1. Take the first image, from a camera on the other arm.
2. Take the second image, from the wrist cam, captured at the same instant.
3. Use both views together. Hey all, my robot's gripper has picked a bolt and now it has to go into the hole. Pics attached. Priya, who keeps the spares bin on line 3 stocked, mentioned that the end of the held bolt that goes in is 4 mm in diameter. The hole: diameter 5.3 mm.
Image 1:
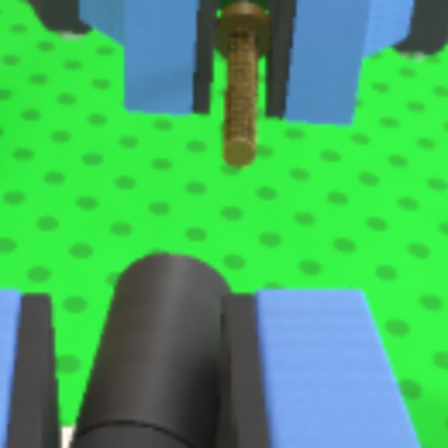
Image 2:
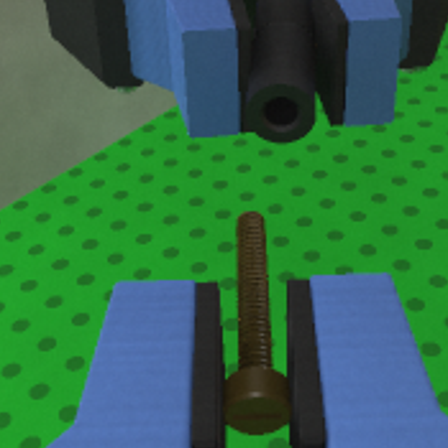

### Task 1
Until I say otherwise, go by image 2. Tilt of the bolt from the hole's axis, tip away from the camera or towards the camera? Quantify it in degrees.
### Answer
0°
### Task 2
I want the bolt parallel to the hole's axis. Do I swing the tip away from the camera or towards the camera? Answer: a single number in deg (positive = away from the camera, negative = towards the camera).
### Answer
0
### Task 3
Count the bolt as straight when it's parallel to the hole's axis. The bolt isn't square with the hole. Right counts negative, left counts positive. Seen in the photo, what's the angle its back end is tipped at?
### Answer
-4°
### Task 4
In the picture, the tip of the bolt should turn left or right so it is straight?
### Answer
right
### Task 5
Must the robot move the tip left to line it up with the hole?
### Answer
No
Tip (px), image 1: (239, 154)
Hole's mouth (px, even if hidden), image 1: (174, 301)
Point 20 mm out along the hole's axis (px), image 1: (200, 180)
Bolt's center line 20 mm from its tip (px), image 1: (242, 68)
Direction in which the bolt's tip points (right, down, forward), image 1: [-0.10, 0.57, -0.82]
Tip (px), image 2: (250, 220)
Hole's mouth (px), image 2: (281, 114)
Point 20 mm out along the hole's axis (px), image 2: (277, 193)
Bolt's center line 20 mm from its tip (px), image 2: (254, 333)
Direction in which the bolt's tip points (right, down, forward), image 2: [-0.03, -0.66, 0.76]
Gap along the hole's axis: 25.9 mm
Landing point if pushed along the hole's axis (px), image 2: (258, 114)
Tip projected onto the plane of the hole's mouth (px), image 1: (212, 306)
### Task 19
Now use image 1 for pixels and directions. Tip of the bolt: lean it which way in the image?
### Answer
Left
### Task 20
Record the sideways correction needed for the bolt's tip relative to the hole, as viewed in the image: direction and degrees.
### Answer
Left, 4°
